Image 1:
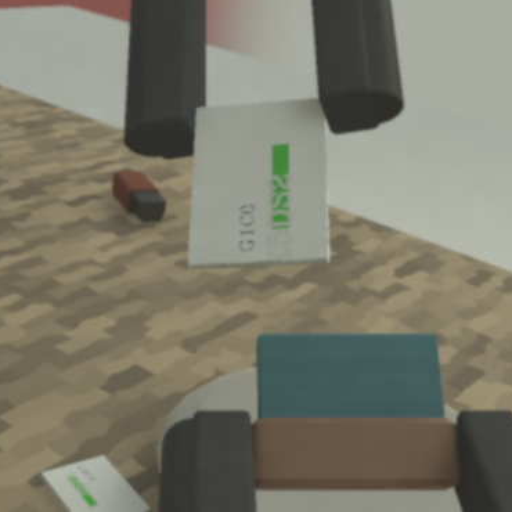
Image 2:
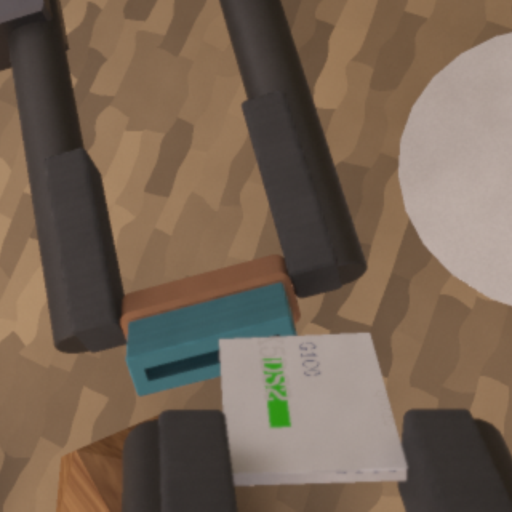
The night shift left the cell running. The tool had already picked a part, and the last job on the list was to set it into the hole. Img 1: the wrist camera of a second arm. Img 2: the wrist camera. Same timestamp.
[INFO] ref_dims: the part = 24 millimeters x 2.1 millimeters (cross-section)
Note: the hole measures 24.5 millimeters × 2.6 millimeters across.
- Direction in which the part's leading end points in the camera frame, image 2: [0.07, -0.36, 0.93]
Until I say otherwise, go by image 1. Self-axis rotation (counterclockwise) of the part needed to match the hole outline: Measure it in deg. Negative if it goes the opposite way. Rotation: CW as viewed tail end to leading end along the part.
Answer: +12.5
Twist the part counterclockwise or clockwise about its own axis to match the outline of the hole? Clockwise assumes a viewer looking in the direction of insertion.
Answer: Counterclockwise
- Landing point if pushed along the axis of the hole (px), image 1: (259, 330)
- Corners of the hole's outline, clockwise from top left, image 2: (143, 369), (279, 334), (283, 347), (148, 381)
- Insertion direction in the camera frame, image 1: [0.00, 0.91, -0.42]
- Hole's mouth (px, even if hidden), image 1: (344, 338)
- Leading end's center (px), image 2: (294, 340)
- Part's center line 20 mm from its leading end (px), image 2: (307, 420)
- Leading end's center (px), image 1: (258, 264)
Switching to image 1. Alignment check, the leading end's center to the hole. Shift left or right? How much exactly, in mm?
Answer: 14 mm right
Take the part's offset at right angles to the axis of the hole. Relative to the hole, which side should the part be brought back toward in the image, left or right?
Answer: Right
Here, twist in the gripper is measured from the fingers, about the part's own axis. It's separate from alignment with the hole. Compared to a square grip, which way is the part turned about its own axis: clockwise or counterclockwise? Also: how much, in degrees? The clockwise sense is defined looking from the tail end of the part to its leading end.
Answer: 4.3 deg counterclockwise
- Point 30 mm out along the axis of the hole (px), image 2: (220, 459)
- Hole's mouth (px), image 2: (213, 358)
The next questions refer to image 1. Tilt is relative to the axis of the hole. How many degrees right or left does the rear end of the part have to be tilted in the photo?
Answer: 1.8° left.
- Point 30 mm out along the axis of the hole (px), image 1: (334, 175)
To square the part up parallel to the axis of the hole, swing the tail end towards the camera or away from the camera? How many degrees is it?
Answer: 5.7 deg towards
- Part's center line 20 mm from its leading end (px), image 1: (259, 161)
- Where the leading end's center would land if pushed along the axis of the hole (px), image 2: (286, 308)
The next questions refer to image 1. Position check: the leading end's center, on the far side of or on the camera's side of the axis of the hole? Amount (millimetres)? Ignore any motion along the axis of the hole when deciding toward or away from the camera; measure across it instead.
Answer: 7 mm to the camera's side
